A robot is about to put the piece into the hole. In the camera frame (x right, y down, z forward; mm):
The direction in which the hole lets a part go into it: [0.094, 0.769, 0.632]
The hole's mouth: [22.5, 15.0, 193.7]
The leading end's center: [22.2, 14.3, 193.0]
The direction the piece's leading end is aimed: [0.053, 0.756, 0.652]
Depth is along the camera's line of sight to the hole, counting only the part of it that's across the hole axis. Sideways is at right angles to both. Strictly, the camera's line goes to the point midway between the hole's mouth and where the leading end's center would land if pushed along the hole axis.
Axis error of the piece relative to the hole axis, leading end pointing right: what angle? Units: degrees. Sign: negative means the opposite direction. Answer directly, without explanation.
-2

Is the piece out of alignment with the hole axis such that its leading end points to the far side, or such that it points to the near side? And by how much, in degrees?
Far side, 1 deg

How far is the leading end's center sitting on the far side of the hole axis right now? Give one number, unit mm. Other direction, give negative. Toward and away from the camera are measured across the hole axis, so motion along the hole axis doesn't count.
-0.1

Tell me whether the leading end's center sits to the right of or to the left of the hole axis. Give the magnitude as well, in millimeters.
Left, 0.2 mm
